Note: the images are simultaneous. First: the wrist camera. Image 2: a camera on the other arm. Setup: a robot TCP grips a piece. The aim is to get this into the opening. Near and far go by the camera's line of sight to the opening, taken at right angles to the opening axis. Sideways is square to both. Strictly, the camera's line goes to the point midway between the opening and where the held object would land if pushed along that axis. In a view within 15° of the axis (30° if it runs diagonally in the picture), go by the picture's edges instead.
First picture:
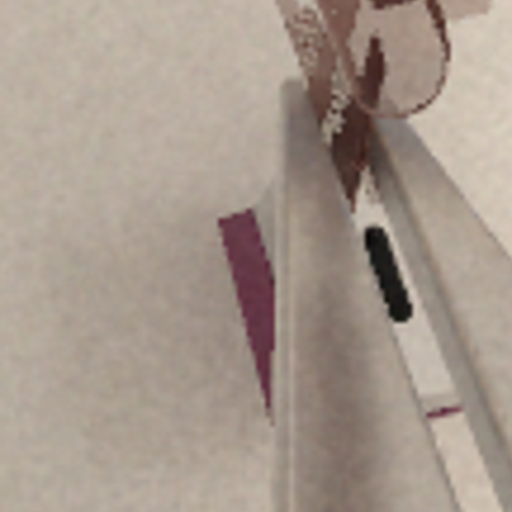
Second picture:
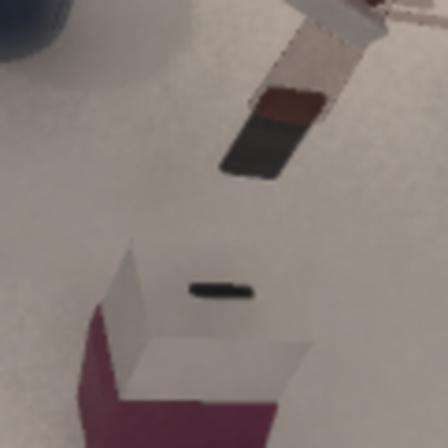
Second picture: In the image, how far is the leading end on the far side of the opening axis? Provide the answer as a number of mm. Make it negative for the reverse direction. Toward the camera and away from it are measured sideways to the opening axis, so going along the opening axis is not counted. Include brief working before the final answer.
The second picture: leading end at (247, 172), opening at (221, 291)
The first picture: leading end at (301, 251), opening at (387, 273)
Let g be the gap along the axis, d the offset away from the second picture's camera, and s the offset to the right in the second picture
s ≈ -4.0 mm
In the second picture it looks 14.6 mm out along the axis: 0.67 g + 0.74 d + 0.01 s = 14.6
In the first picture it looks -6.2 mm across the axis (right is positive): -0.88 d - 0.47 s = -6.2
Solving: g = 11.7 mm, d = 9.2 mm
Answer: 9.2
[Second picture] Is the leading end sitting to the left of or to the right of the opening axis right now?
left
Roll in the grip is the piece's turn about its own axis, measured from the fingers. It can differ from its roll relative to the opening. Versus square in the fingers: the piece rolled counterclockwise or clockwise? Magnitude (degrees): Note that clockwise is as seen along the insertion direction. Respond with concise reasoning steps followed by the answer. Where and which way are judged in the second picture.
Across its leading end, its midline runs from (219, 169) to (275, 175)
Square in the fingers, that would run from (219, 164) to (276, 180)
So it's rolled about 11° counterclockwise
Answer: counterclockwise, 11 degrees
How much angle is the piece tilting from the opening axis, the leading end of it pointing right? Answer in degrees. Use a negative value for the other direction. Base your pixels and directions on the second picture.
-4
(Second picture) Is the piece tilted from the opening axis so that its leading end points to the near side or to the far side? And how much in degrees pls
near side, 5 degrees
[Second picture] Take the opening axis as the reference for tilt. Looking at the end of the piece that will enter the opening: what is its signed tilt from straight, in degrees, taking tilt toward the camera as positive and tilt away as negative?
5°
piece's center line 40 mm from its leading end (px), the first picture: (351, 70)
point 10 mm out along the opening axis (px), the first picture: (409, 249)
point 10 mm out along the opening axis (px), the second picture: (247, 242)
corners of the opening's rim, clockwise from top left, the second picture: (189, 283), (251, 285), (254, 298), (192, 296)
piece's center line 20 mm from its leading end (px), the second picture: (319, 60)
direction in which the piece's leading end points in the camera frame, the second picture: [-0.29, 0.60, 0.74]
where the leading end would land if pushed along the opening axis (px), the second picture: (217, 230)
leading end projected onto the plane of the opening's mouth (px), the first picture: (281, 279)
